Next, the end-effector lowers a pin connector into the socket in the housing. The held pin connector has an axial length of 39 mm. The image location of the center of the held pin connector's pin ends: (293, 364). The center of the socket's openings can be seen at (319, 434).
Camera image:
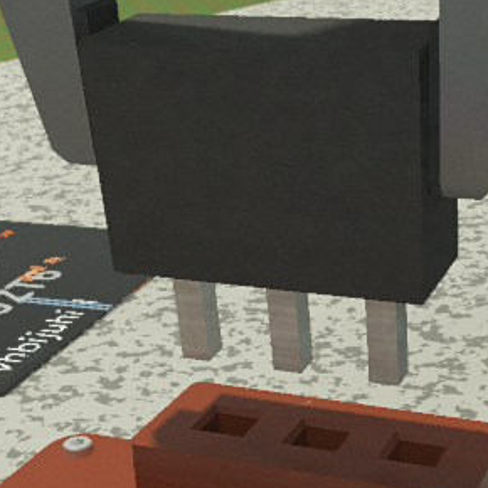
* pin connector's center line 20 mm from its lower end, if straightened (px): (285, 200)
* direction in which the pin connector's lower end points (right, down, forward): [0.06, 0.85, 0.52]

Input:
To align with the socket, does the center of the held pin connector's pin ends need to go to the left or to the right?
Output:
right

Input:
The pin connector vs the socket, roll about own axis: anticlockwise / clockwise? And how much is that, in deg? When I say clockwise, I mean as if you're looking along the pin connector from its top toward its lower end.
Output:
0 degrees

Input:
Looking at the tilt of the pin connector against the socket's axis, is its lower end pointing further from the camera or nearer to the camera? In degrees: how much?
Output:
further, 3 degrees
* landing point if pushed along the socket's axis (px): (296, 422)
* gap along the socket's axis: 7.6 mm

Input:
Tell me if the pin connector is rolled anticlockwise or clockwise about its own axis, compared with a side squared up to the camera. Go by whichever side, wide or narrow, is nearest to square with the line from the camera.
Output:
clockwise

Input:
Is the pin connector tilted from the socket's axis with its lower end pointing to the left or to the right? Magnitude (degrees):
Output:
right, 2 degrees

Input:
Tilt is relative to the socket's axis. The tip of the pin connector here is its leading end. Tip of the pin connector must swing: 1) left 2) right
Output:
1

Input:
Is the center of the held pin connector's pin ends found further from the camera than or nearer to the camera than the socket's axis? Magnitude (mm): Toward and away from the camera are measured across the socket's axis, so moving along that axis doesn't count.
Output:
further, 3.5 mm
